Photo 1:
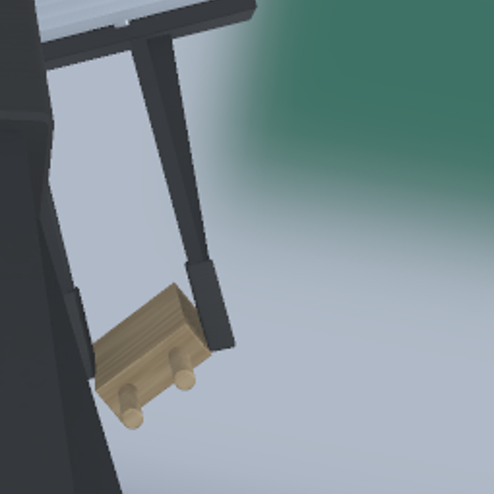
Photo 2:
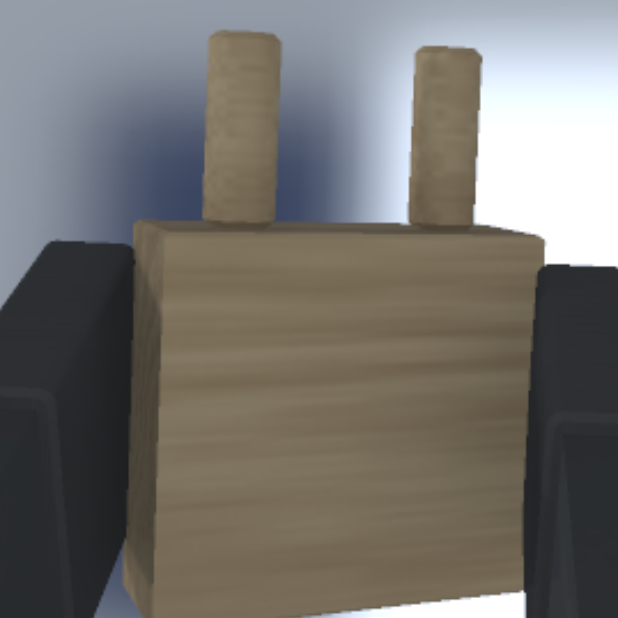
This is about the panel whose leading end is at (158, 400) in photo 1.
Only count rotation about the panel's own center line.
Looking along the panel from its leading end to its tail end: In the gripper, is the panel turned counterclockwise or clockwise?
counterclockwise

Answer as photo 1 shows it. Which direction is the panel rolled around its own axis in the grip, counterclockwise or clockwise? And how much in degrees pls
counterclockwise, 25 deg

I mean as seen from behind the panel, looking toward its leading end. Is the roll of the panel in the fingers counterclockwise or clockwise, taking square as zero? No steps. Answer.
clockwise
